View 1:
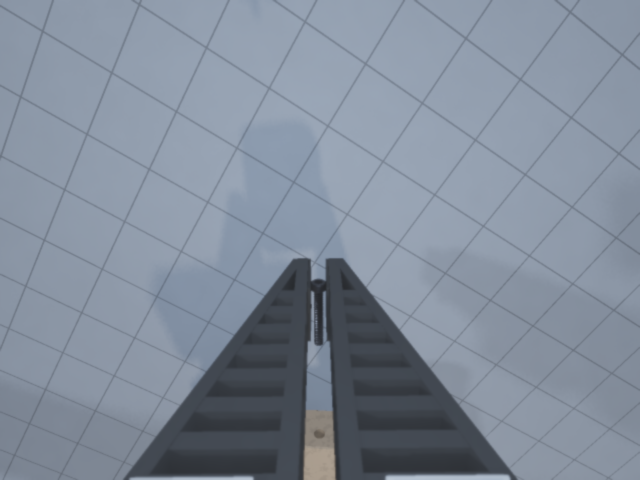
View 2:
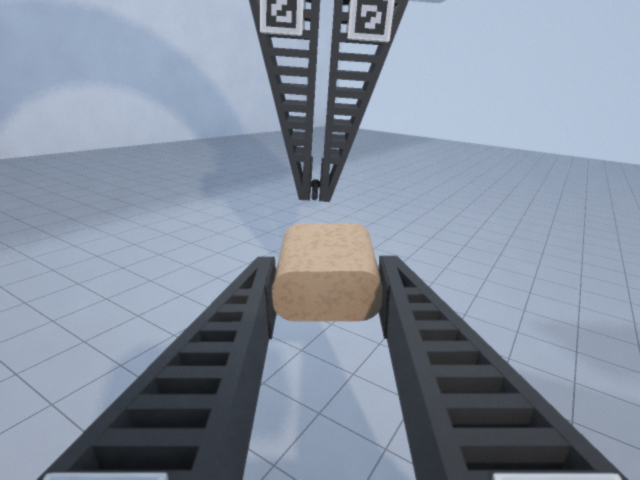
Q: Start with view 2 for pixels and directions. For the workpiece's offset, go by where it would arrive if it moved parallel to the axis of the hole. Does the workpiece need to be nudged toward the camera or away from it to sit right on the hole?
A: Away from it
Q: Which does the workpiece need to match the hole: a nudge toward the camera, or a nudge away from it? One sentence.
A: It needs a nudge away from the camera.
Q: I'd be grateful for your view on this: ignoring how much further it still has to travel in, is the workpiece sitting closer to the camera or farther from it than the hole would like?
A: closer
